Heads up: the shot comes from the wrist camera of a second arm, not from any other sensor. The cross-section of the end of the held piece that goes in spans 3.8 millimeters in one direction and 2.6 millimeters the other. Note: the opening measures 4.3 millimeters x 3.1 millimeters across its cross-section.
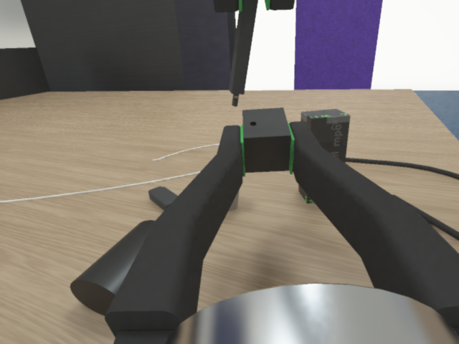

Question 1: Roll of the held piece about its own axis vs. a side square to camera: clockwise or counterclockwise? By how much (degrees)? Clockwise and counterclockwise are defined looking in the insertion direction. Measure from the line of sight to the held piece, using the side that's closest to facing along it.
Unclear from this view: probably between 6° counterclockwise and 66° counterclockwise. I'd look again from closer, or from another side.

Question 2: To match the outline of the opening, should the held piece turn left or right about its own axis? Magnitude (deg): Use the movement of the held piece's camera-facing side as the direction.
Unclear from this view: probably between 26° left and 34° right. I'd look again from closer, or from another side.

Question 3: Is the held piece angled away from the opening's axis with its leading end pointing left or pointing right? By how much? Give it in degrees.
left, 11°

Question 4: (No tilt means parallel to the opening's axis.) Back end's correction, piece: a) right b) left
b

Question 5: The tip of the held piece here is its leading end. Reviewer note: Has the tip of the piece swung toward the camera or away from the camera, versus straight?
The tip has swung 9° toward the camera.

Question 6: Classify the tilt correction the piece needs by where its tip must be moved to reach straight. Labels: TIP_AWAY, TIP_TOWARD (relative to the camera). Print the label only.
TIP_AWAY

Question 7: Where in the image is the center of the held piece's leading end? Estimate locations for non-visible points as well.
(234, 105)

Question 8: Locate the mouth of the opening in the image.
(253, 123)

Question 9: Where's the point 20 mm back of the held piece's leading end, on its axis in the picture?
(240, 62)

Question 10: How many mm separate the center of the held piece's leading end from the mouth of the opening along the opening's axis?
12 mm

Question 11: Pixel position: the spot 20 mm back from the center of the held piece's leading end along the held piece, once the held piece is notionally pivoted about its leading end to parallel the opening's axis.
(231, 64)

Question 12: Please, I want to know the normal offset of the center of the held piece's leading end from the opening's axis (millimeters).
9 mm
